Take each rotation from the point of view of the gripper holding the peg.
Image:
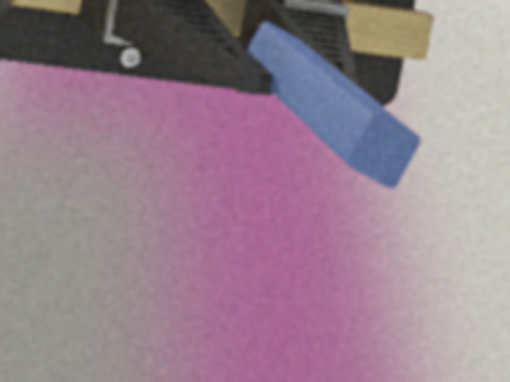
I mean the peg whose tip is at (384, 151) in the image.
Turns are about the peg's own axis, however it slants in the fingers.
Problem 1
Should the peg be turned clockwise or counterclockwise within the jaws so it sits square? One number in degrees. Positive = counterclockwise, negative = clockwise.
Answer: -19.5
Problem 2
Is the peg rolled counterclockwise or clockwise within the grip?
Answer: Counterclockwise
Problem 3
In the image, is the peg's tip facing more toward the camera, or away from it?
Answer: Toward
